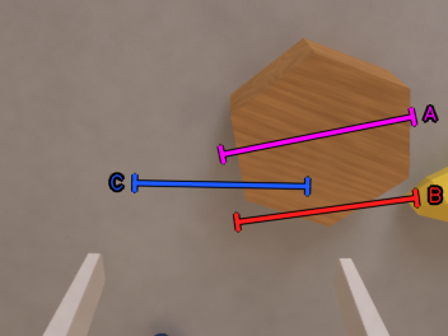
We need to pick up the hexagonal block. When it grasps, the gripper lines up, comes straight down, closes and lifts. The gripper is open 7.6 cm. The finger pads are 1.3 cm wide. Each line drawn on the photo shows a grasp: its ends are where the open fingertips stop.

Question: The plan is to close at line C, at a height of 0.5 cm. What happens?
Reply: A finger hits the hexagonal block on the way in.
